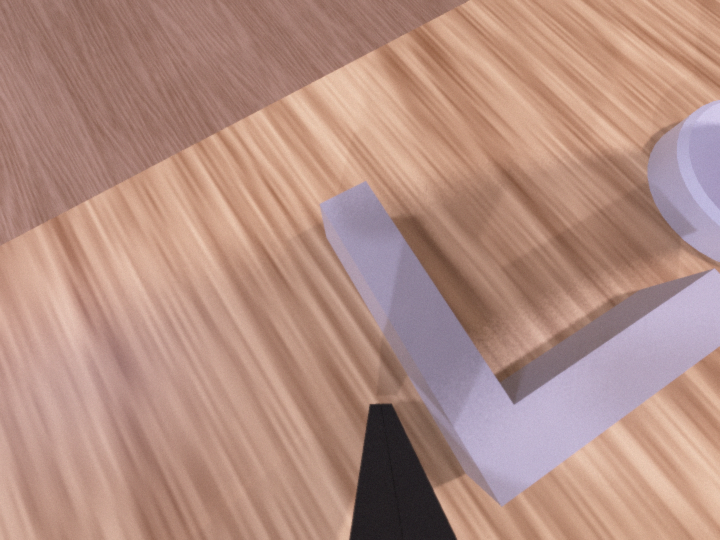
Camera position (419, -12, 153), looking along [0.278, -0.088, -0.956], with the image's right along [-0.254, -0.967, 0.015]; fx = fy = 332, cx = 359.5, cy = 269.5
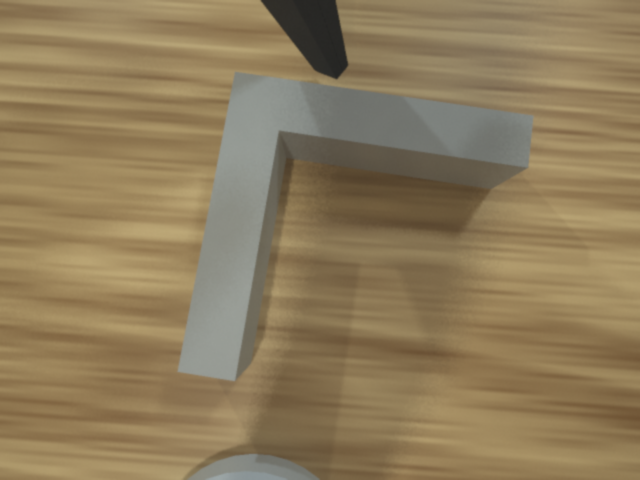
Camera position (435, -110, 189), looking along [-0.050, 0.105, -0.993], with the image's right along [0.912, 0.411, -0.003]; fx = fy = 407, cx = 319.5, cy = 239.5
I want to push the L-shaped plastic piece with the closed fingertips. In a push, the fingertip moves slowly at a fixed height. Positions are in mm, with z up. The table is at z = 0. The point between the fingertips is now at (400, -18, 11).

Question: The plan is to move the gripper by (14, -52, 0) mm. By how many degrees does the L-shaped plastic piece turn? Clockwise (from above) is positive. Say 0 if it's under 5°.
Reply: 0

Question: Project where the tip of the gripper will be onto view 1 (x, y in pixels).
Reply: (489, 348)

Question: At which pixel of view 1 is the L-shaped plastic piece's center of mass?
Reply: (500, 342)

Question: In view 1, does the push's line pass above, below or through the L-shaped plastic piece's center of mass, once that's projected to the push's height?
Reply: Through it
